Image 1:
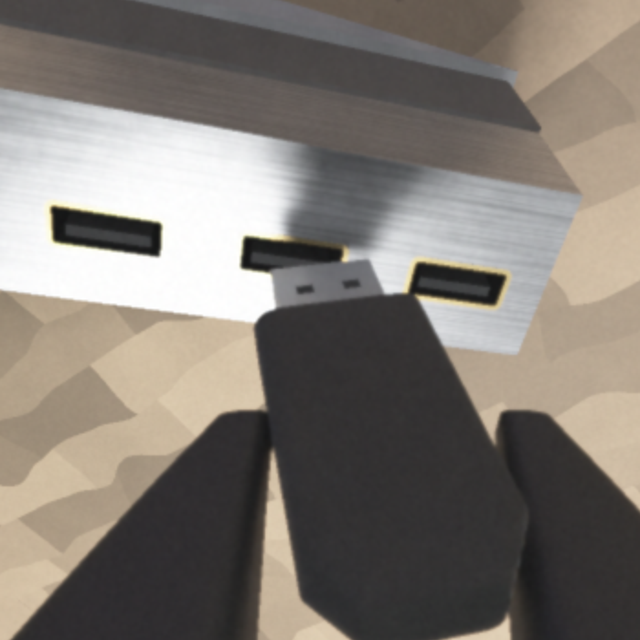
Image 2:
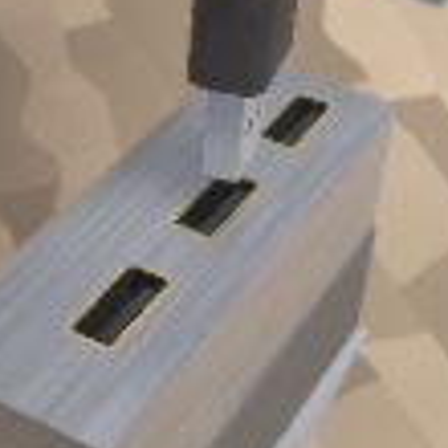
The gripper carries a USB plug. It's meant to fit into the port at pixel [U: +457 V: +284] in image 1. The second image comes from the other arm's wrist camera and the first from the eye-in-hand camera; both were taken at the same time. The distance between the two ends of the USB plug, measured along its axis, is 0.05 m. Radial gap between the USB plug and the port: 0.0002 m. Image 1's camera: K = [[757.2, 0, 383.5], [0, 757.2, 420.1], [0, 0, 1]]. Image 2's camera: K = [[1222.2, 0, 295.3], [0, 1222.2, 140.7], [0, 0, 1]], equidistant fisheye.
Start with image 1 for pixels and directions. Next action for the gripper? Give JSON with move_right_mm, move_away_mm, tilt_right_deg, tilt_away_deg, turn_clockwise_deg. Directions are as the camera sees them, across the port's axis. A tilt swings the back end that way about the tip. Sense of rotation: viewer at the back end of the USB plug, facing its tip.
{"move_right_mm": 16.4, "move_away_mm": 7.8, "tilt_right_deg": -7, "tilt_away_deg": 0, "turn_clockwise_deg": 13}
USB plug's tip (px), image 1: (321, 280)
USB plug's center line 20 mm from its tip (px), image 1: (353, 376)
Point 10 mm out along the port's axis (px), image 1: (472, 327)
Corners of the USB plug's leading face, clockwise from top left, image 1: (269, 268), (369, 257), (370, 290), (273, 302)
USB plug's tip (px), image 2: (231, 156)
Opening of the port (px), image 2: (295, 120)
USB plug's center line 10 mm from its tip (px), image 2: (239, 80)
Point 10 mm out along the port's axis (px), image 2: (304, 55)
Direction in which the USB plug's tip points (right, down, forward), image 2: [-0.11, 0.88, 0.45]
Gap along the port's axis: 4.5 mm
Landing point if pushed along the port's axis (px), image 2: (228, 187)
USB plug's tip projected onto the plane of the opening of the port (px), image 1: (319, 261)
